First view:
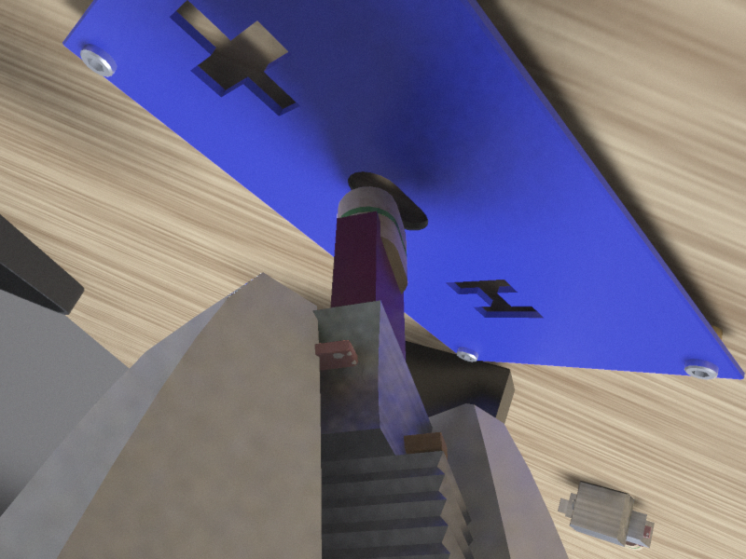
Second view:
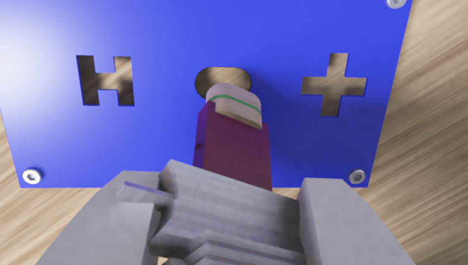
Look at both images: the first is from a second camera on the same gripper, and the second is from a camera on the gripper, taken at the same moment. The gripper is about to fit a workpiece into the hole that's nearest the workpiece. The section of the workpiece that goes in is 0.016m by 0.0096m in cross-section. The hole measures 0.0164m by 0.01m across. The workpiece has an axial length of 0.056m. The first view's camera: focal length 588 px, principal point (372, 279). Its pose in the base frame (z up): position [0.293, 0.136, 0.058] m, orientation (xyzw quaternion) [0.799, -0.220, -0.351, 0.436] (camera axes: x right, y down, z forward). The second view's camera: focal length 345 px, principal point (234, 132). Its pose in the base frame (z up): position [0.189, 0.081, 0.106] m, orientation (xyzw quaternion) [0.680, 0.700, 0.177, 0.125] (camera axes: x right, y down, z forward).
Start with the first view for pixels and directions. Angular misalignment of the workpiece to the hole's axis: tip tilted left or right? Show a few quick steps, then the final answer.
Tip at (372, 221)
50 mm back along its center line: (367, 541)
If it were straight, that would be at (234, 527)
The difference has a component of 116.5 px right
At about 8.2 px/mm, that's 116.5 / 8.2 = 14.2 mm
Its back end leans asin(14.2 / 50) = 16° that way, so its tip points left
Answer: left

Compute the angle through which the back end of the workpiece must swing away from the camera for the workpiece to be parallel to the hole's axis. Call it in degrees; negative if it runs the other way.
20

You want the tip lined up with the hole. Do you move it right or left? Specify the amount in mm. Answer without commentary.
right, 1.1 mm

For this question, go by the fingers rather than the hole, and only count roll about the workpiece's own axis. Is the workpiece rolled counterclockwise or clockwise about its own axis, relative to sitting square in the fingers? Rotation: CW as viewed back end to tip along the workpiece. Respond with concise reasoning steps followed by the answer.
Across its tip, its midline runs from (346, 225) to (400, 216)
Square in the fingers, that would run from (352, 233) to (394, 207)
So it's rolled about 27° clockwise
Answer: clockwise

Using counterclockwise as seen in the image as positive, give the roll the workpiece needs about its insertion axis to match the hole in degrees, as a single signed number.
27

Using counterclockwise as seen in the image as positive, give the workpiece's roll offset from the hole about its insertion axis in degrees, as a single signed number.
-27

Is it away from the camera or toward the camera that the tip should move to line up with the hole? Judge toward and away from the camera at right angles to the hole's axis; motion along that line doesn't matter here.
away

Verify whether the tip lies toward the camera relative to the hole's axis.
yes
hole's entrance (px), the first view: (388, 202)
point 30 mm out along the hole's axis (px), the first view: (318, 357)
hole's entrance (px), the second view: (223, 84)
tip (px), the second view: (233, 98)
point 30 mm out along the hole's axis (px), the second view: (228, 124)
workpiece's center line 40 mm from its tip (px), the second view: (231, 235)
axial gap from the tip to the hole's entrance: 6.3 mm
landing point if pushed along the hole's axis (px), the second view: (232, 91)
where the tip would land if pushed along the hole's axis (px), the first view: (386, 190)

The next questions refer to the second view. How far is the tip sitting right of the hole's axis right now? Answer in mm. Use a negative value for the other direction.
2.4

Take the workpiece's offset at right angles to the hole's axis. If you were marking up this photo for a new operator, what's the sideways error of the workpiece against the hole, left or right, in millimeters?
Right, 2.4 mm
